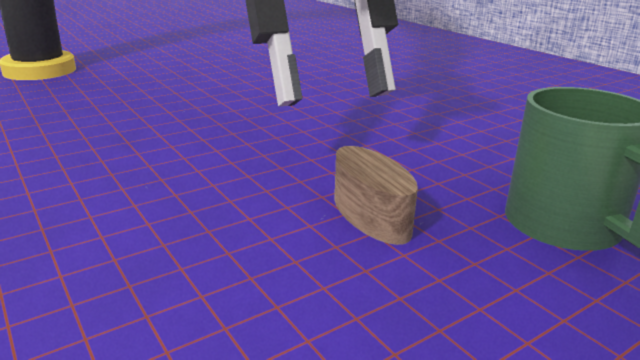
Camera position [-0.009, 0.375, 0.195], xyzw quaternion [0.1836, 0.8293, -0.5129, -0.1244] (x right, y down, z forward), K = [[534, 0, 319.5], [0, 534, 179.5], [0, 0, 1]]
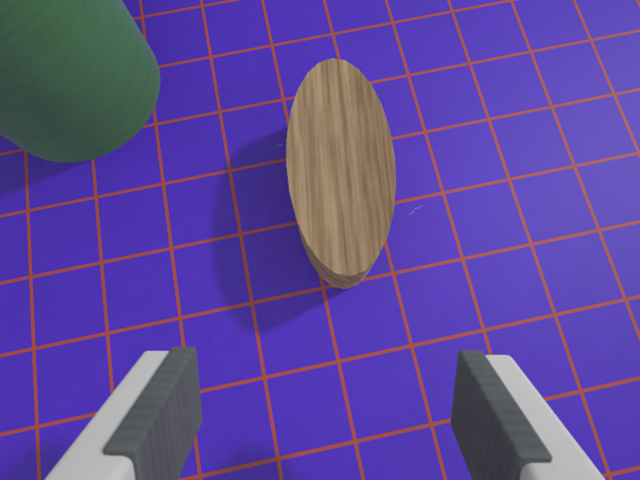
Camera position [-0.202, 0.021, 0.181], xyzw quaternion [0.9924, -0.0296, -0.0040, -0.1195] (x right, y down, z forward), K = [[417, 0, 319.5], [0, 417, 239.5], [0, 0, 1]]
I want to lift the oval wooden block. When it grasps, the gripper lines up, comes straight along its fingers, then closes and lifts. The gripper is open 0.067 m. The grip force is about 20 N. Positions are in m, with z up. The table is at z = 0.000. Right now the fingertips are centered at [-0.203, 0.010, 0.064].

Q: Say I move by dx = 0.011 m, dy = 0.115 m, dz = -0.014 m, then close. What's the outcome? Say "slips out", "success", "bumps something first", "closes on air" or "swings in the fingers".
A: closes on air

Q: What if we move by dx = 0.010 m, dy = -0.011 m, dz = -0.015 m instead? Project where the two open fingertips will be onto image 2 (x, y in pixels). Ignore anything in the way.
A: [249, 416] and [478, 420]

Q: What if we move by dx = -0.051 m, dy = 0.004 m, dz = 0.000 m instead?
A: [9, 380] and [259, 384]
